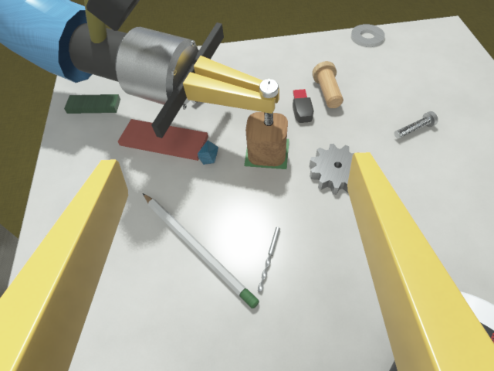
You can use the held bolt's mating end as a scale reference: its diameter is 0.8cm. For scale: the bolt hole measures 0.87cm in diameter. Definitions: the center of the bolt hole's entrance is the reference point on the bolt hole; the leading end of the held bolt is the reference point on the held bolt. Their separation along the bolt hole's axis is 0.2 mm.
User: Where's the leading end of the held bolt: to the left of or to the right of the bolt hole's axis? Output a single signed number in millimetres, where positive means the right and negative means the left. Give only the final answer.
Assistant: 0.0
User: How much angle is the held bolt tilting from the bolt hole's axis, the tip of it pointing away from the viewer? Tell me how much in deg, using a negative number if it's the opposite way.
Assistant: 0
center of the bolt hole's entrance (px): [268, 122]
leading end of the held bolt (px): [268, 122]
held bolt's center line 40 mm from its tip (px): [268, 90]
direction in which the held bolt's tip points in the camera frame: [0.05, 0.47, 0.88]
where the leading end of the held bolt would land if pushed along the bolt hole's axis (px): [268, 122]
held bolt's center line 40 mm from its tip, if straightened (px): [268, 90]
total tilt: 0°
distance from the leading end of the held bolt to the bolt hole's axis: 0.1 mm
